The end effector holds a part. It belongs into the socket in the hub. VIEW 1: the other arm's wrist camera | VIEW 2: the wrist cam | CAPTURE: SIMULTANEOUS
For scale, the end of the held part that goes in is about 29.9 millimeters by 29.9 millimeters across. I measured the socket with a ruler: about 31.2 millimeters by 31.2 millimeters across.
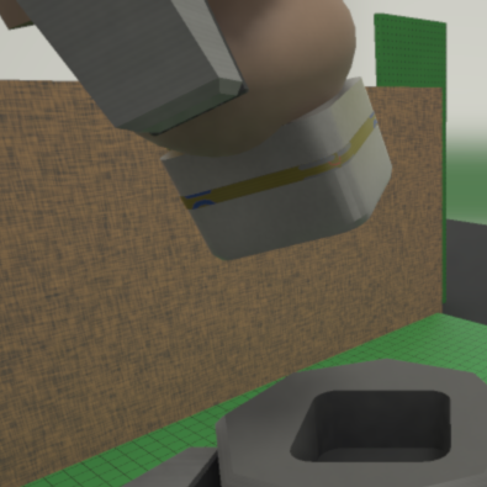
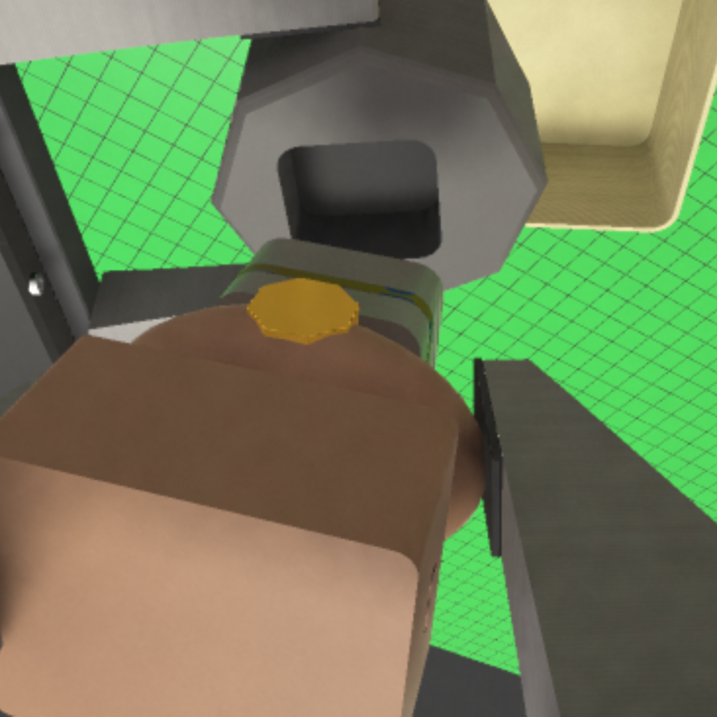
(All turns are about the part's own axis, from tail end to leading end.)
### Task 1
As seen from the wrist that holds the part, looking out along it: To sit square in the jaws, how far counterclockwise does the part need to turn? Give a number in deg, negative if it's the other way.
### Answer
6
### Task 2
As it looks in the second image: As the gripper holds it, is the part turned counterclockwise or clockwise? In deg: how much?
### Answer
clockwise, 6°
